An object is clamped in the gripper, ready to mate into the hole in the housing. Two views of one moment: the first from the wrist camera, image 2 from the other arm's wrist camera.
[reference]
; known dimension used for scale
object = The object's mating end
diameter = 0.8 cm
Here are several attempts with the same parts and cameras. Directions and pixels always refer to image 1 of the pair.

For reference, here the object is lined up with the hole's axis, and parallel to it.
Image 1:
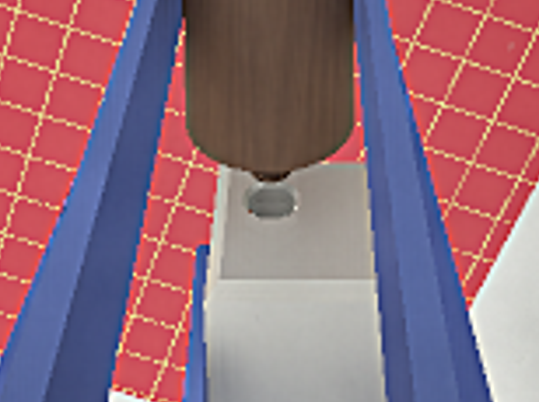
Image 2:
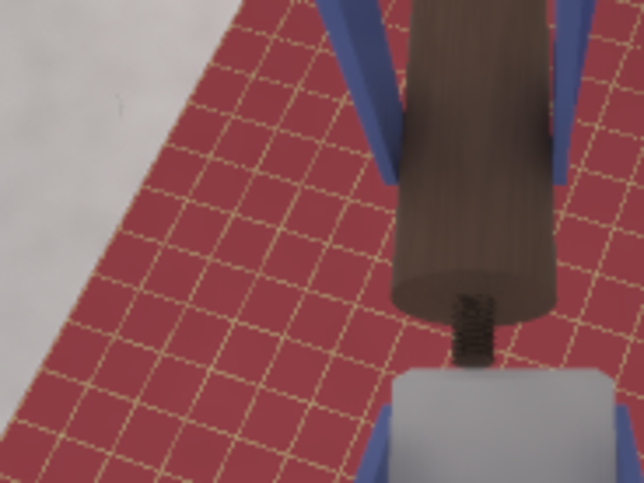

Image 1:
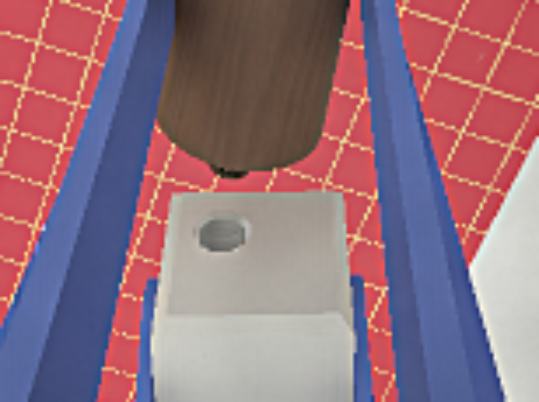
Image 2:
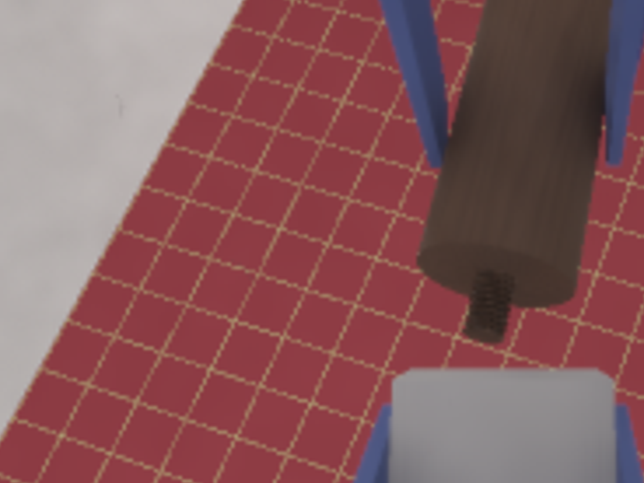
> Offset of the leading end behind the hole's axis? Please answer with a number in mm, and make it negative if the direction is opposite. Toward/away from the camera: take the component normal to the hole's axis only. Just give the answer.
3

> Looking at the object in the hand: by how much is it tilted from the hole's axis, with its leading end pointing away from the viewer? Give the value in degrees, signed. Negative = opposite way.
1

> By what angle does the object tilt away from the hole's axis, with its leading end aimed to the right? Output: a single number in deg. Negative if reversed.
-11

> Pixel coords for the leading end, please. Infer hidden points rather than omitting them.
(229, 166)

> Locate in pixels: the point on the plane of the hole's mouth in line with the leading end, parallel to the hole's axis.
(231, 219)

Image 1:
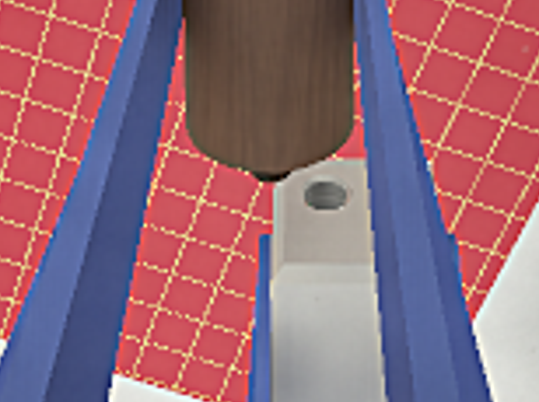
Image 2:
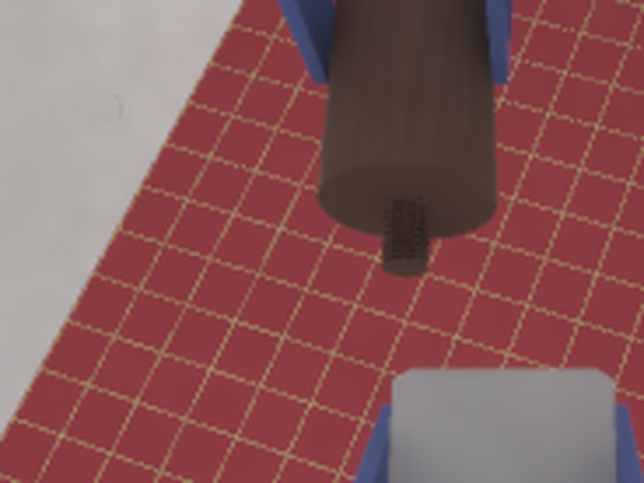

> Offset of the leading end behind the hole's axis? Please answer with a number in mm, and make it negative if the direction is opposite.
-15

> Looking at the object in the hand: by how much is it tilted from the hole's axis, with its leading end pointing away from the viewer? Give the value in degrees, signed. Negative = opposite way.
0

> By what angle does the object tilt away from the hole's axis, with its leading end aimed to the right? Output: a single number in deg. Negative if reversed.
0

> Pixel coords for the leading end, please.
(271, 169)

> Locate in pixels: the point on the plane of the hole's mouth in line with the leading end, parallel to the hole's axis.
(272, 247)
